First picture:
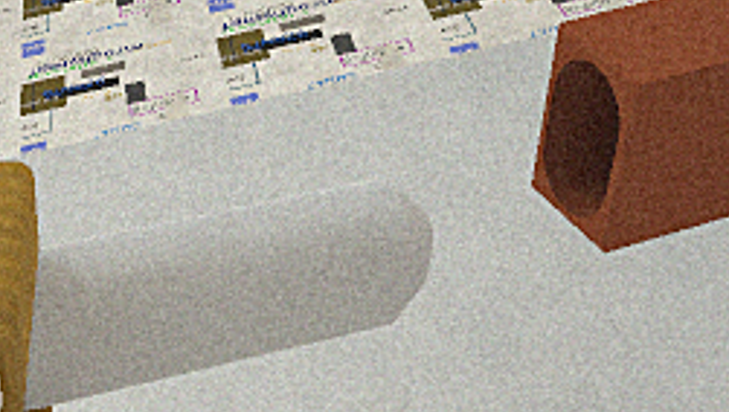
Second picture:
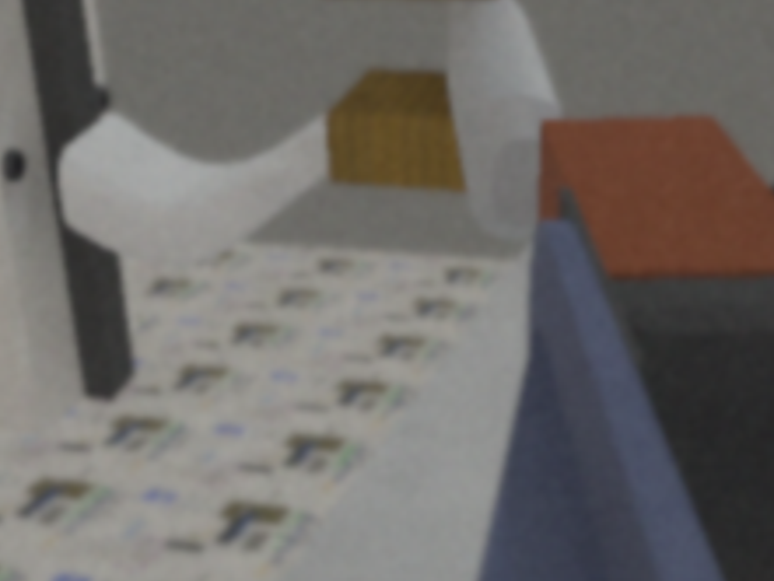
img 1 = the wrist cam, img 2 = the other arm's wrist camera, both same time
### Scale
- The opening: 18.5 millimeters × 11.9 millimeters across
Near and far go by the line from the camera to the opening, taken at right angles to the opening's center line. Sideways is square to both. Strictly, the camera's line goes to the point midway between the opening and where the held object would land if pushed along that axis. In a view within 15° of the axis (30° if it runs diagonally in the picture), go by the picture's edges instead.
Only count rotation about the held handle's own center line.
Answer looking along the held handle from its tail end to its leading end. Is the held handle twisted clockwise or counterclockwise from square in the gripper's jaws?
counterclockwise
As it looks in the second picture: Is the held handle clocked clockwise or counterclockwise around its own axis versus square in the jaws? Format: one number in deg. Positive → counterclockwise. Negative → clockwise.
-2
